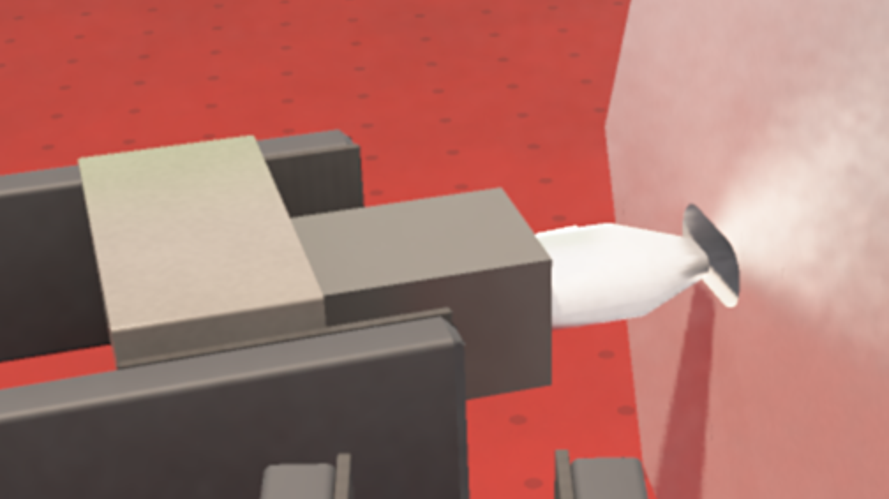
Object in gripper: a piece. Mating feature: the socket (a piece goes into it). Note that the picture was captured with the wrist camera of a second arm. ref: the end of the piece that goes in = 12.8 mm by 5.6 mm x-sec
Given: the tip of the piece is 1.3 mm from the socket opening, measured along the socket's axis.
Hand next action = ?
It's lined up and straight, so slide it straight in.
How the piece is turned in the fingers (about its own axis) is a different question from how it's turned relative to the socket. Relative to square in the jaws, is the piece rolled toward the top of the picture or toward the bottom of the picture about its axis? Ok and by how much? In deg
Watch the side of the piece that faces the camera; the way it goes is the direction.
0 degrees
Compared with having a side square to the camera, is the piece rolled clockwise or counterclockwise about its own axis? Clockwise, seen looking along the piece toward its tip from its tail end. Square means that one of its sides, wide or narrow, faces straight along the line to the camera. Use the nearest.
Clockwise
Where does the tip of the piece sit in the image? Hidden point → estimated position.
(698, 256)
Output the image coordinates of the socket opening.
(710, 254)
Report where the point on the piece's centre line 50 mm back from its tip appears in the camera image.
(182, 340)
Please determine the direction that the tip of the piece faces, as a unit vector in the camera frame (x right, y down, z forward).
[0.96, -0.17, 0.23]
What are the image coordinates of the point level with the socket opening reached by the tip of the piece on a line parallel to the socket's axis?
(710, 255)
